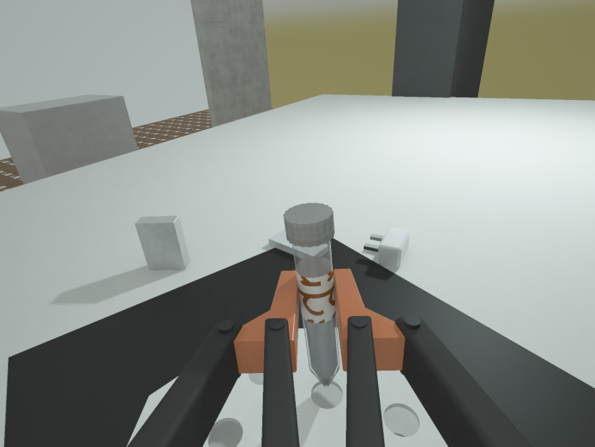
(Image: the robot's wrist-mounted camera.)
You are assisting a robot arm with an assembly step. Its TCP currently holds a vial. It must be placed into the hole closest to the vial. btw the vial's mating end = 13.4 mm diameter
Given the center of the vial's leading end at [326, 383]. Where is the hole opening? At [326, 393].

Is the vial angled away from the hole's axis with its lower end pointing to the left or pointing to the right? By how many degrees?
3° right
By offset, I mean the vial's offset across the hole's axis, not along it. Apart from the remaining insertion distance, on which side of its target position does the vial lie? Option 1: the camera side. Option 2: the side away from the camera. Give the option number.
2
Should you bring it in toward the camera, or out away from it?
In toward the camera
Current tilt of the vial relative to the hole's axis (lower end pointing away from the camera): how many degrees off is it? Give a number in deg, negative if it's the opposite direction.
-1
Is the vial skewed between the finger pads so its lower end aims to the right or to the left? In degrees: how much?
3° right
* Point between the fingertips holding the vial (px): [316, 283]
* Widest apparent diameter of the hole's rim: 32 px
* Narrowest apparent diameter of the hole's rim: 29 px
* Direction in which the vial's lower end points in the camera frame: [0.11, 0.89, 0.45]
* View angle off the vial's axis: 38°
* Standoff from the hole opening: 2.0 mm
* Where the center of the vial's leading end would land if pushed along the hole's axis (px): [326, 386]
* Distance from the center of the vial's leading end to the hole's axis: 3.5 mm
